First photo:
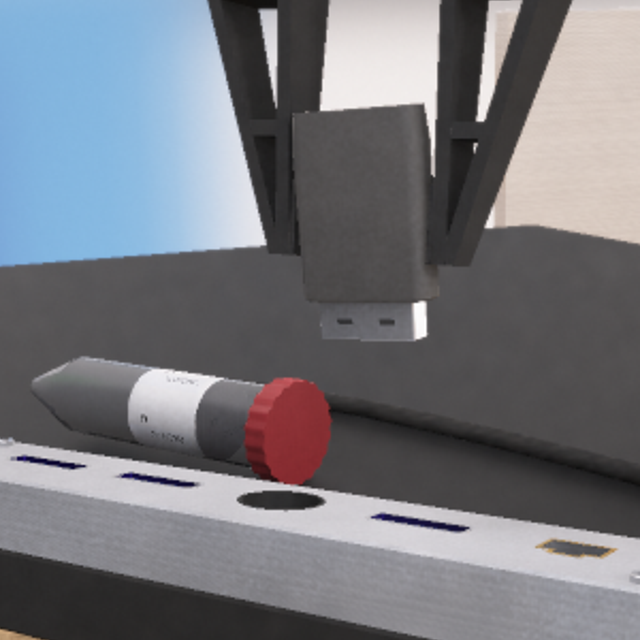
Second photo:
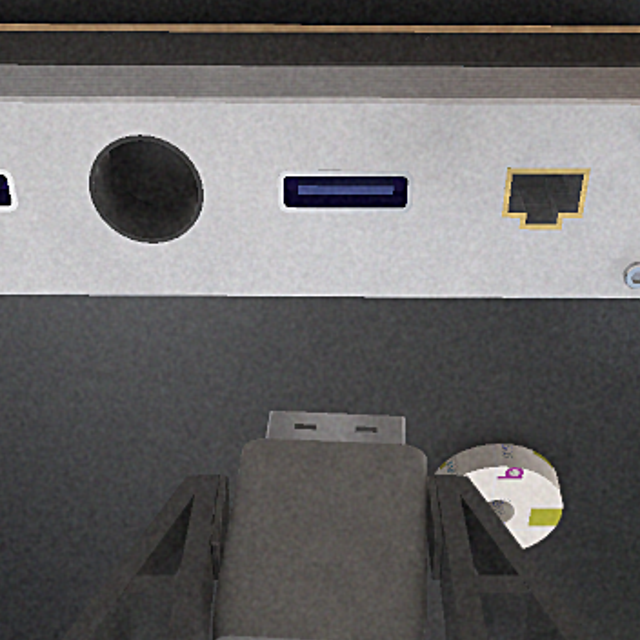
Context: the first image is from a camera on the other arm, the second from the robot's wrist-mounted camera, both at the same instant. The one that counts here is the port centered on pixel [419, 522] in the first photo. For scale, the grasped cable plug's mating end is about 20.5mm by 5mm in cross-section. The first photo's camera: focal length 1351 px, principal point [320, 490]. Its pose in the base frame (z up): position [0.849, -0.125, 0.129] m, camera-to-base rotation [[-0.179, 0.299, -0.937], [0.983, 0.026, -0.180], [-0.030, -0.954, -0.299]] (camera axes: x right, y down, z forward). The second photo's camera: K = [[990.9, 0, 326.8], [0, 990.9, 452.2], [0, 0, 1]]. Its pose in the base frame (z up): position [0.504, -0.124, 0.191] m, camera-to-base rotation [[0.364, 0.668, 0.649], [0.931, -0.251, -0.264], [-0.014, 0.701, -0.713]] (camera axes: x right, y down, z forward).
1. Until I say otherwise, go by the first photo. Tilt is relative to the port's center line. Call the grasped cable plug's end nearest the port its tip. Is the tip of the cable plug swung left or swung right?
It's swung right.
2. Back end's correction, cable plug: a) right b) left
a
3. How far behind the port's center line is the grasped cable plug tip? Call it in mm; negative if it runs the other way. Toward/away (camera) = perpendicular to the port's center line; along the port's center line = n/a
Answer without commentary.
-17
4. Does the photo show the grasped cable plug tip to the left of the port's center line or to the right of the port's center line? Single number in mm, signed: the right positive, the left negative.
-10
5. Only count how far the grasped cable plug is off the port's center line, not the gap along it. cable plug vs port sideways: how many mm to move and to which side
10 mm, right
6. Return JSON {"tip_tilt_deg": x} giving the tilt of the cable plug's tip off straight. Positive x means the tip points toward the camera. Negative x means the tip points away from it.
{"tip_tilt_deg": -4}
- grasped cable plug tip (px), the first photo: [373, 337]
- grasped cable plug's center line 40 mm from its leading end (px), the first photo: [358, 118]
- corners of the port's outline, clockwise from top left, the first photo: [368, 518], [381, 513], [472, 527], [459, 533]
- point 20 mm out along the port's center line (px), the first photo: [423, 427]
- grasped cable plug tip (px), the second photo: [337, 424]
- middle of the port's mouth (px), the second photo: [345, 192]
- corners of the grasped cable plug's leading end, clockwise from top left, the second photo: [269, 409], [405, 415], [403, 439], [271, 433]
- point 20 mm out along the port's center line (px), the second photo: [345, 245]
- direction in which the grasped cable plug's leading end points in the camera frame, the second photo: [0.07, -0.70, 0.71]
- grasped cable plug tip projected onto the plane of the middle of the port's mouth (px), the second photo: [338, 296]
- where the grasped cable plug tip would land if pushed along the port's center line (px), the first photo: [366, 541]
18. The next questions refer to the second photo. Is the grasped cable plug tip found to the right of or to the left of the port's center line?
left
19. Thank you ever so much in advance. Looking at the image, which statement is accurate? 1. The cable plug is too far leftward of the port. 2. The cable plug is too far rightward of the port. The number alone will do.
1
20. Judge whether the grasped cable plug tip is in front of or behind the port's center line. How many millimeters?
behind, 20 mm
